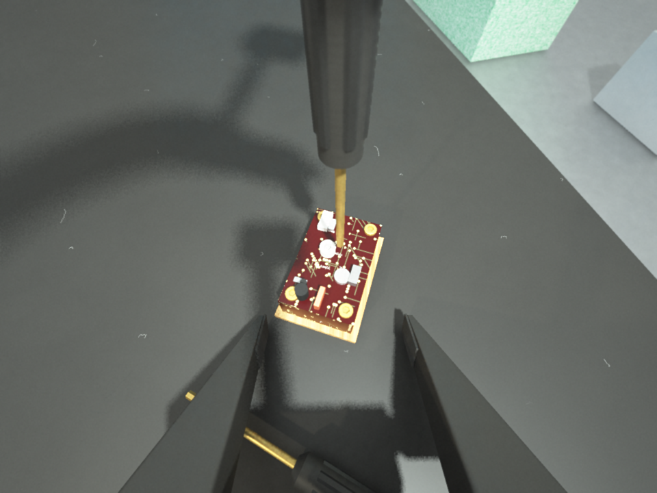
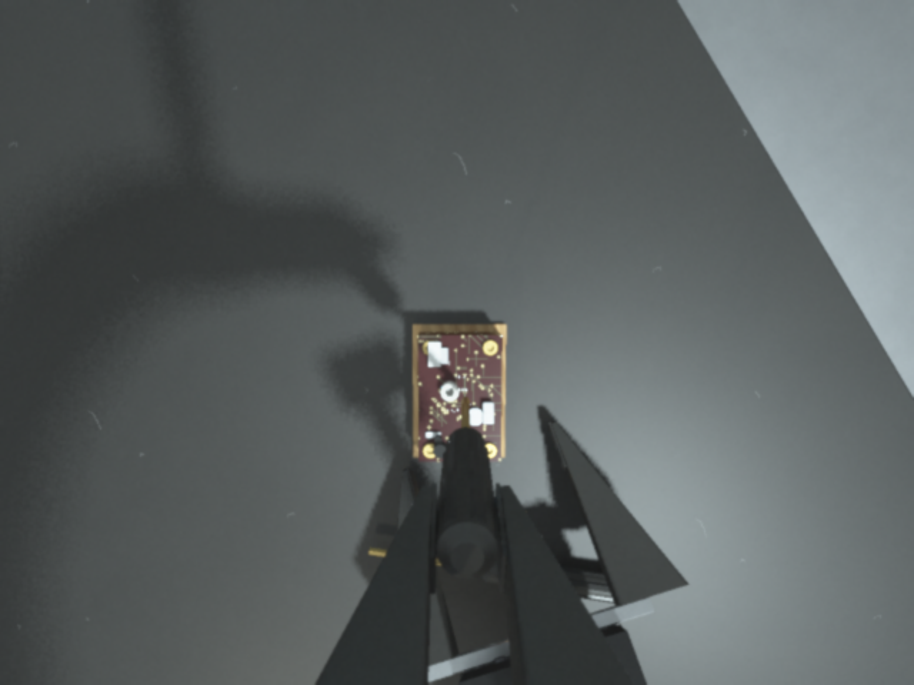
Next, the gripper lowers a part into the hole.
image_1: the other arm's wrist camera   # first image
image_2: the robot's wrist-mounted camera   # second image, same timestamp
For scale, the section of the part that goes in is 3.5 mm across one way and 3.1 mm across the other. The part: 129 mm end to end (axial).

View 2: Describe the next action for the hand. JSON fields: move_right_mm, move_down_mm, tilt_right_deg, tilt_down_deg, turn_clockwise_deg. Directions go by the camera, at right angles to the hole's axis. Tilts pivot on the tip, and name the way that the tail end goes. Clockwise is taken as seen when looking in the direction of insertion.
{"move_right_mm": -6.7, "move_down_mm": -1.9, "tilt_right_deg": 2, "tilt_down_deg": -3, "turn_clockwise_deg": 0}
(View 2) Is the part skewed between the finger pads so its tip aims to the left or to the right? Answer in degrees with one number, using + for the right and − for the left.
+1.5
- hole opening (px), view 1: [327, 246]
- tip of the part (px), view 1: [340, 244]
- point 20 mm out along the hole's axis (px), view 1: [327, 224]
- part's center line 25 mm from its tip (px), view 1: [340, 216]
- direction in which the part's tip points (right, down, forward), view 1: [0.03, 0.44, 0.90]
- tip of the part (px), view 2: [465, 400]
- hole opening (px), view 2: [449, 392]
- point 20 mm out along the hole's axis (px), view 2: [449, 401]
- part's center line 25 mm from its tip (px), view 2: [465, 416]
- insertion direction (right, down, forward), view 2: [-0.01, -0.12, 0.99]
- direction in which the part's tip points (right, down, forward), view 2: [0.01, -0.17, 0.99]
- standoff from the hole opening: 8.5 mm
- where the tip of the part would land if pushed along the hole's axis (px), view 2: [464, 396]
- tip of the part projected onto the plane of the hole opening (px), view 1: [339, 253]
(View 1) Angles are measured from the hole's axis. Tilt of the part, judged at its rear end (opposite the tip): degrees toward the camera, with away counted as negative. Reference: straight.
2.5°
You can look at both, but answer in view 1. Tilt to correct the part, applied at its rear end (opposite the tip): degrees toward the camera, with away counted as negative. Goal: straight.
-2.5°
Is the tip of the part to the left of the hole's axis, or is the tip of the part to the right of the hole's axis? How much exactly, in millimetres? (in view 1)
6.0 mm right
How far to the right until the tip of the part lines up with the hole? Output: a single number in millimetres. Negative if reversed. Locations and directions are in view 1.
-6.0
